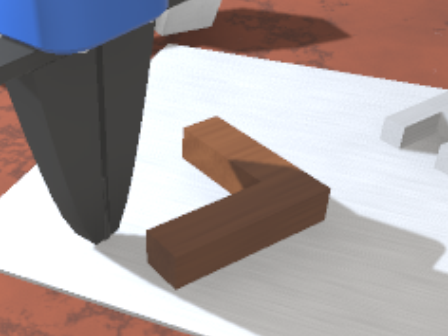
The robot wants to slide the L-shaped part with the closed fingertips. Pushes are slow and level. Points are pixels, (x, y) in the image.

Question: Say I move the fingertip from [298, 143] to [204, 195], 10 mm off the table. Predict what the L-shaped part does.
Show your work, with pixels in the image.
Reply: In the image, it goes mostly left.
The center of mass is at [238, 196].
The push's line passes above the center of mass.
Pushing left, above the center of mass, turns it counterclockwise.
Answer: It slides, and turns counterclockwise by about 30° (seen from above).
